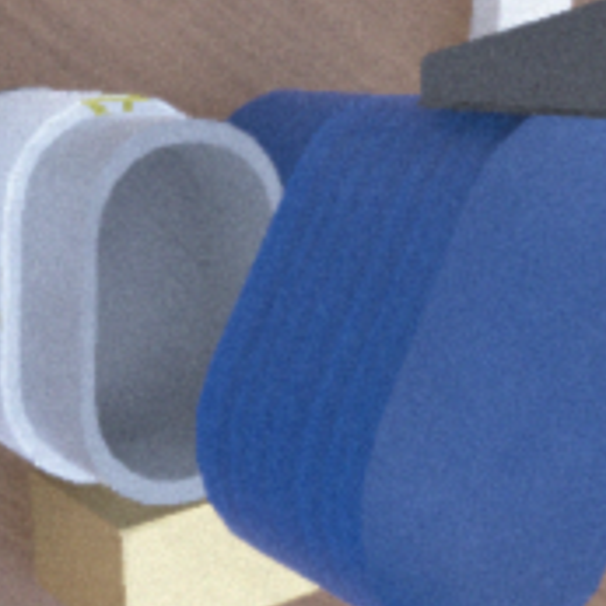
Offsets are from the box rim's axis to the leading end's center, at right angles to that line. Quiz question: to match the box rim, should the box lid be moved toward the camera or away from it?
Toward it
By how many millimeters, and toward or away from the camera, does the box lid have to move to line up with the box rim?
5 mm toward the camera.
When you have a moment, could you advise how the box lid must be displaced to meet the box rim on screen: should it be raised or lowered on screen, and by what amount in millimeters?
Lowered, 4 mm
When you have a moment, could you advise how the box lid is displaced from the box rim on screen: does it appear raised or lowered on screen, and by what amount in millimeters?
Raised, 4 mm
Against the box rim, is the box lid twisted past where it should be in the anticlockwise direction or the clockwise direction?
clockwise
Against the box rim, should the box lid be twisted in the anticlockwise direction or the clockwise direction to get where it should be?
anticlockwise
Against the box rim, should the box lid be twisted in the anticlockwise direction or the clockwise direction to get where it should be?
anticlockwise
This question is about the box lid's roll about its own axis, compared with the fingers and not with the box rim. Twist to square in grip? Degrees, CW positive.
-27.9°
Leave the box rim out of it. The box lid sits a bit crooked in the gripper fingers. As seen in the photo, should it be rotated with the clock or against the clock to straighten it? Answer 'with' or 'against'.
against
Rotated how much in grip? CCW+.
-27.9°
